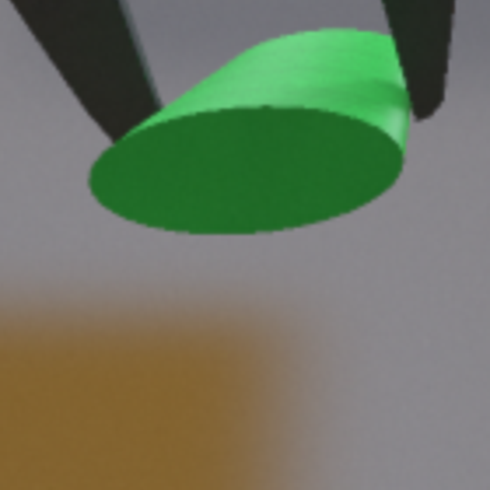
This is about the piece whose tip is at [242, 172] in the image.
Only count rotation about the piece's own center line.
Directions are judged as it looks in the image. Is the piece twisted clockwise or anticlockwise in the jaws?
clockwise
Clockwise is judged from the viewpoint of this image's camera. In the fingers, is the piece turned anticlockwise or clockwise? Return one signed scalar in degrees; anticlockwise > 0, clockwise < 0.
-13
